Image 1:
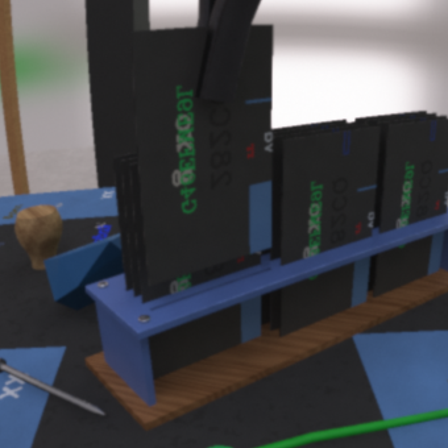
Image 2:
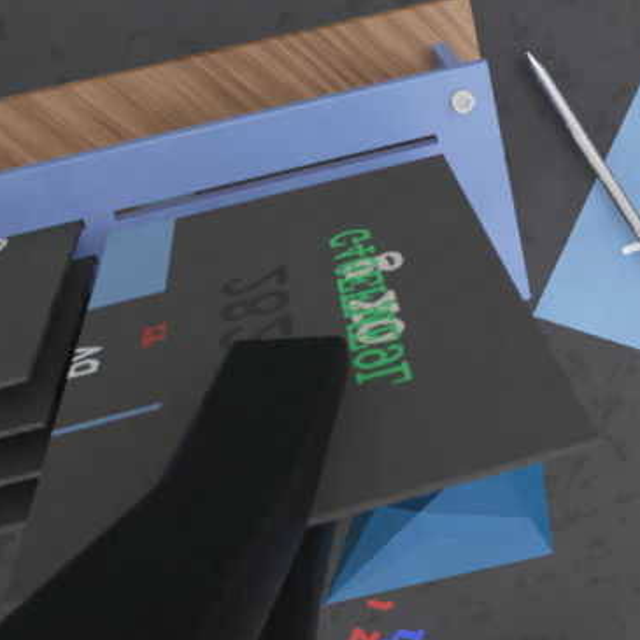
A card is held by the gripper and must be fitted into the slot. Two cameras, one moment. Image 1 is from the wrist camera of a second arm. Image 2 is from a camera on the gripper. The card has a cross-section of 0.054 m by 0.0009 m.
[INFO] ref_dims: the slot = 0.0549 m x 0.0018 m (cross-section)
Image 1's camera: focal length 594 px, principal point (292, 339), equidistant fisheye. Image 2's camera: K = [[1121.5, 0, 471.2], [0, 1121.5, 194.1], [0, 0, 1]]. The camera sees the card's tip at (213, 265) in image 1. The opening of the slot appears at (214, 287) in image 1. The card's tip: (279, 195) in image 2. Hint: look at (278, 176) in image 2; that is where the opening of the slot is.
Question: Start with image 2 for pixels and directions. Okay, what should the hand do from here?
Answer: It's lined up and straight, so slide it straight in.
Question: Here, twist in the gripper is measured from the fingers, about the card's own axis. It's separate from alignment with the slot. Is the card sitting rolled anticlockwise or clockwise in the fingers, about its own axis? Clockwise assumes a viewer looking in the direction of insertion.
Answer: Anticlockwise
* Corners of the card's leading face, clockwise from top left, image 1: (152, 284), (267, 247), (268, 248), (153, 285)
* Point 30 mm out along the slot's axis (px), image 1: (211, 212)
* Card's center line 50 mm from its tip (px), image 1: (208, 131)
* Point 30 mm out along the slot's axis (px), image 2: (284, 245)
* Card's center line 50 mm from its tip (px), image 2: (293, 338)
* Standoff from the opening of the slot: 9.2 mm
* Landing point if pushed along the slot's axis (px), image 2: (277, 176)
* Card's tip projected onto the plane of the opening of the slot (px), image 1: (214, 287)
